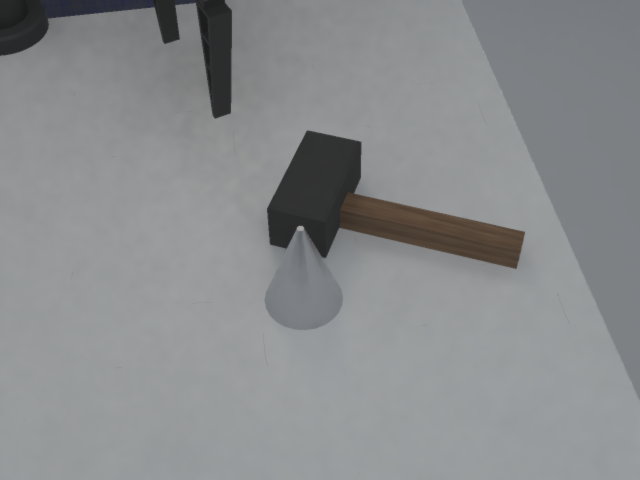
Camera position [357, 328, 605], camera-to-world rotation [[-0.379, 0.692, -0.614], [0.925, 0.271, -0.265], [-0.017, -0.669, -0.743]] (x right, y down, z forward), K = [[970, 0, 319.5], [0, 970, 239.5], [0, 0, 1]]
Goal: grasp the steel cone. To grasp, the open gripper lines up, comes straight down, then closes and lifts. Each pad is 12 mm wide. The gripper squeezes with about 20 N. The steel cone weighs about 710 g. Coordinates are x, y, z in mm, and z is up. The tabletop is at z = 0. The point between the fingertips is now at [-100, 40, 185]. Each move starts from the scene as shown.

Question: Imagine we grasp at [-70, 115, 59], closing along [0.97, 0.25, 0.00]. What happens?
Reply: It slips out as the fingers close.

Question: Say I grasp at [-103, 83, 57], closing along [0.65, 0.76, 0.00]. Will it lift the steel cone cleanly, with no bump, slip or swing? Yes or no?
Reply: No
